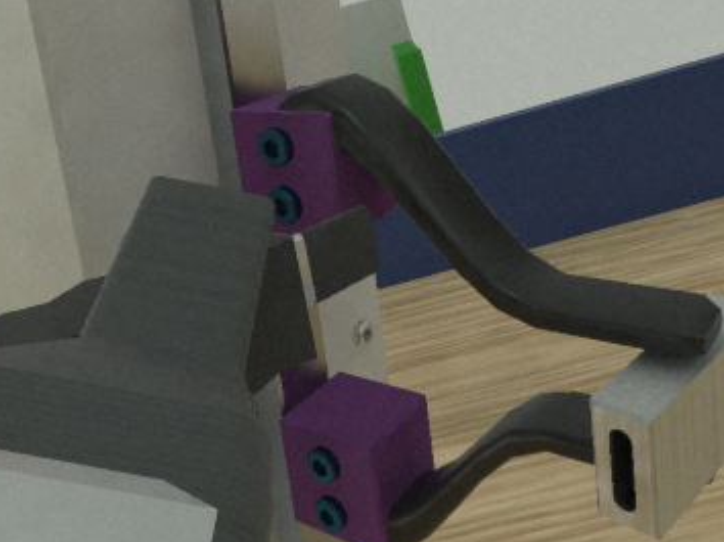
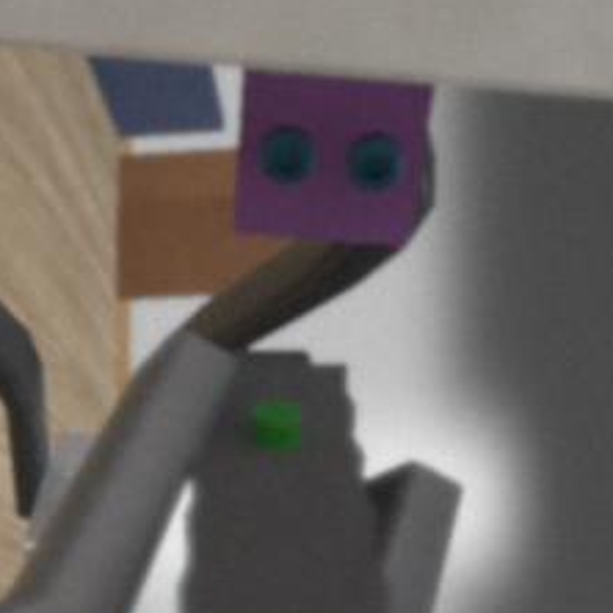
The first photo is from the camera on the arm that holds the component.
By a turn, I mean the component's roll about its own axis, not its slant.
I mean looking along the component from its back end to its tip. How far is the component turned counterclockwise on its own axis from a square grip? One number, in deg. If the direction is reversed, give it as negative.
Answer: 32
